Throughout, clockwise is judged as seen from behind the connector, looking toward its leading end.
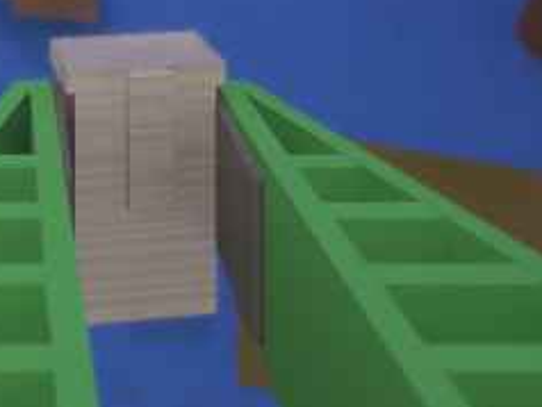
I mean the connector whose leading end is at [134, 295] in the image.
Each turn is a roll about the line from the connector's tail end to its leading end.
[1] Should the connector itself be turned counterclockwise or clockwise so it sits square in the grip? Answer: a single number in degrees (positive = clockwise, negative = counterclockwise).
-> 8

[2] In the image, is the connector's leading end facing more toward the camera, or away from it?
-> Away
